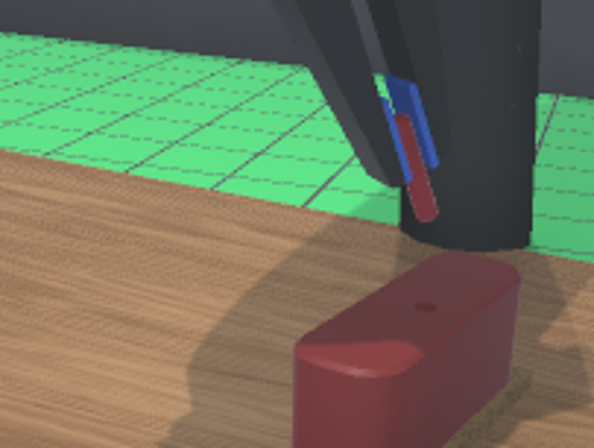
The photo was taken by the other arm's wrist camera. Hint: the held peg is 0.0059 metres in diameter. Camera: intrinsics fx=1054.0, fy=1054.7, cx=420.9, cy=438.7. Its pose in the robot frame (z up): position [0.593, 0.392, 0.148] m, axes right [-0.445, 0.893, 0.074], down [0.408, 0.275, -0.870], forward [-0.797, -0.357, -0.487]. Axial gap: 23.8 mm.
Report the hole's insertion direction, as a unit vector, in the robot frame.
[0.00, 0.00, -1.00]
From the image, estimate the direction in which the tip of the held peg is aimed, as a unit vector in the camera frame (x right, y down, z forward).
[0.27, 0.73, 0.63]
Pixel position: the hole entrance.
[425, 307]
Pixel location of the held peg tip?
[428, 218]
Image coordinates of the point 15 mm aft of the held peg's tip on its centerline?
[412, 167]
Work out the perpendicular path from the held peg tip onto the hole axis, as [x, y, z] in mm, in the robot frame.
[2.0, 2.0, 0.0]
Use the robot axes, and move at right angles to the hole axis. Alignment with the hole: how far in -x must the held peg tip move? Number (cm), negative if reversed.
-0.20
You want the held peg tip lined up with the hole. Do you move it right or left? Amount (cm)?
0.10 cm right
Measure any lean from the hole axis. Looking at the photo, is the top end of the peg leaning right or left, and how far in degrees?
Left, 19.4°
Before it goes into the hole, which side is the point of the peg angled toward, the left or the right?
It's angled toward the right.
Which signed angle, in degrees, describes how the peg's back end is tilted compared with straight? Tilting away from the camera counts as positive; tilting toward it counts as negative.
-12.8°
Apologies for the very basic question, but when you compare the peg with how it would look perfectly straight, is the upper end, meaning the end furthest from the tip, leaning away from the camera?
No
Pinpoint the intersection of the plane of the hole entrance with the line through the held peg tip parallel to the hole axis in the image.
[421, 303]
